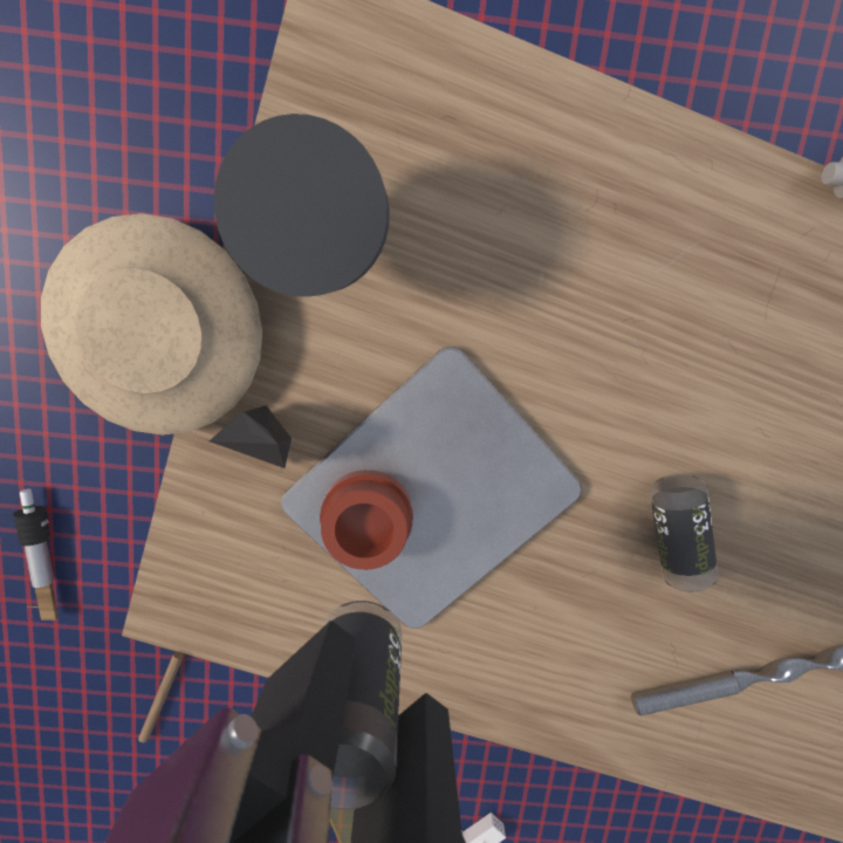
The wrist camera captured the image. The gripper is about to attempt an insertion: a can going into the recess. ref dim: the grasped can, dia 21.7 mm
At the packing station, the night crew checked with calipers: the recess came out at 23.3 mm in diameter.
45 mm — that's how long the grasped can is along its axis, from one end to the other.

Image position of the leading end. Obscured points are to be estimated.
(362, 629)

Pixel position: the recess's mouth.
(364, 531)

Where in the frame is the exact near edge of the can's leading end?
(367, 602)

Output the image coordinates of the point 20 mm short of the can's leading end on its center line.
(355, 683)

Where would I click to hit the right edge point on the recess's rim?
(393, 535)

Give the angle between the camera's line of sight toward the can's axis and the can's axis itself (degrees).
38.8

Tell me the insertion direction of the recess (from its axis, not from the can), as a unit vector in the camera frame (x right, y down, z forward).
[-0.02, -0.25, 0.97]

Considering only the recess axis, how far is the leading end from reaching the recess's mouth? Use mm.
68.7 mm

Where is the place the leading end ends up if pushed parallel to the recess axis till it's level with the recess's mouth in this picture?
(377, 524)

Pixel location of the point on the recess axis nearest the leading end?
(344, 638)

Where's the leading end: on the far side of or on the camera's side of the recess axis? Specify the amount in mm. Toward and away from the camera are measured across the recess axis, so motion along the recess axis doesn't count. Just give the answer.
3.7 mm to the camera's side

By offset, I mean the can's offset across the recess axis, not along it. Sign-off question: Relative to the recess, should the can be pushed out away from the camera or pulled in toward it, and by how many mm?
Out away from the camera, 3.7 mm

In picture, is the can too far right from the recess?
Yes

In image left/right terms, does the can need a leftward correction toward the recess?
Yes

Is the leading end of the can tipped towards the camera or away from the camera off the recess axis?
Towards

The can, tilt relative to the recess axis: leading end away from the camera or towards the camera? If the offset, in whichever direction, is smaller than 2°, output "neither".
Towards
